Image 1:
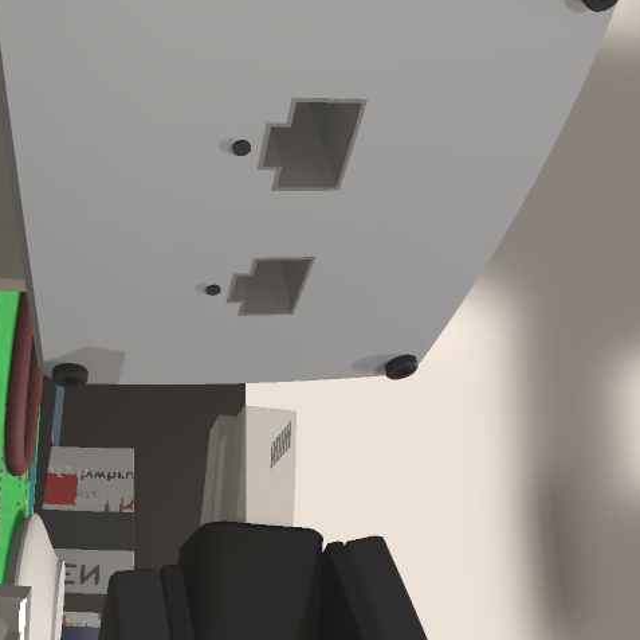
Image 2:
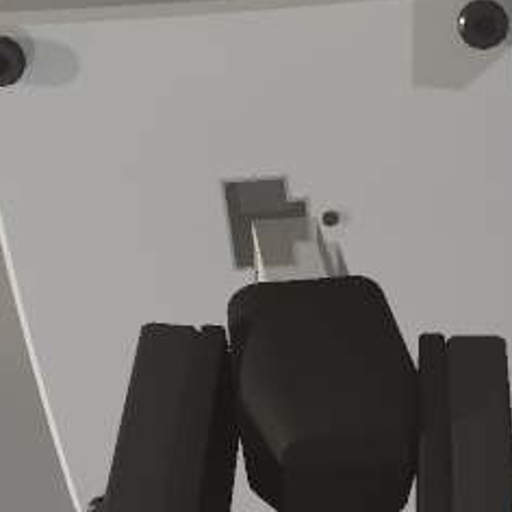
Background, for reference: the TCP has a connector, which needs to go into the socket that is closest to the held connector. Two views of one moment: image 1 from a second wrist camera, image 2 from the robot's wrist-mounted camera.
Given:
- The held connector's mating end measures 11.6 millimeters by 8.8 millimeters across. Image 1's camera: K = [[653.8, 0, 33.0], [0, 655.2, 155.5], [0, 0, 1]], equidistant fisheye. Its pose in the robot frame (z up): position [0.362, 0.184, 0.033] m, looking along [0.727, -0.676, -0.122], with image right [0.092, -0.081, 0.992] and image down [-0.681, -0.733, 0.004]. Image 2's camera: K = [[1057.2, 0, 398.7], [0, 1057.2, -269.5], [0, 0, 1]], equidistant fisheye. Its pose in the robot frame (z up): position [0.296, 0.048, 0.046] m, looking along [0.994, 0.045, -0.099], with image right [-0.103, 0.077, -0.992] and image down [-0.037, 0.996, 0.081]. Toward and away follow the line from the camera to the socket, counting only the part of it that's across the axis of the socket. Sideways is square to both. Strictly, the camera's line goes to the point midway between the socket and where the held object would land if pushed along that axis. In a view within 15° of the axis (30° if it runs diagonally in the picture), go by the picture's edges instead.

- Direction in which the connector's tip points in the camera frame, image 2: [-0.23, -0.03, 0.97]
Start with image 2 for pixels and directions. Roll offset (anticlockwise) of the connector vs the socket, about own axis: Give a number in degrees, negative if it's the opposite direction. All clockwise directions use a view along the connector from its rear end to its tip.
-5
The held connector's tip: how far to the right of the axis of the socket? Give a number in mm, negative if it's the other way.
3
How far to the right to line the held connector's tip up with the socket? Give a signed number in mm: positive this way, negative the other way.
-3
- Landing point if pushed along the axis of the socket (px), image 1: (243, 308)
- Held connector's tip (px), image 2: (285, 264)
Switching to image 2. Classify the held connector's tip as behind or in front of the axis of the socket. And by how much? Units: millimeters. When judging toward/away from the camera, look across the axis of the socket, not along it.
5 mm in front
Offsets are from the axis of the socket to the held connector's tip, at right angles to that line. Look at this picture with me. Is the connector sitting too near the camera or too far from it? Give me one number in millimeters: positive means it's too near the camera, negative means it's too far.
+5 mm
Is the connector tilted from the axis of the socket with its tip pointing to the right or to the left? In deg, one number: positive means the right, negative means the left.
-7
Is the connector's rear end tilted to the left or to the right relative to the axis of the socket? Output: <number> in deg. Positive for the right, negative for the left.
7
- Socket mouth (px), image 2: (259, 224)
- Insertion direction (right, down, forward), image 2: [-0.10, -0.04, 0.99]
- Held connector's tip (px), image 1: (256, 426)
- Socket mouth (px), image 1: (275, 287)
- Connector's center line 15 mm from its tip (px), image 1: (249, 540)
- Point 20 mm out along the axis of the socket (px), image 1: (294, 422)
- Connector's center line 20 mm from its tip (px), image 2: (315, 371)
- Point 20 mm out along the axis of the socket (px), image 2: (256, 311)
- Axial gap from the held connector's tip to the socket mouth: 18 mm
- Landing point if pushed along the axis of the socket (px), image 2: (284, 188)
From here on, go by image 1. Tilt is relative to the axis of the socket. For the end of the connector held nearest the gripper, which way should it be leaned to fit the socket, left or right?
right
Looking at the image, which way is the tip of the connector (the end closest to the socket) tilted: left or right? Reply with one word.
right
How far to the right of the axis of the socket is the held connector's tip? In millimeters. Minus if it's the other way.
-5
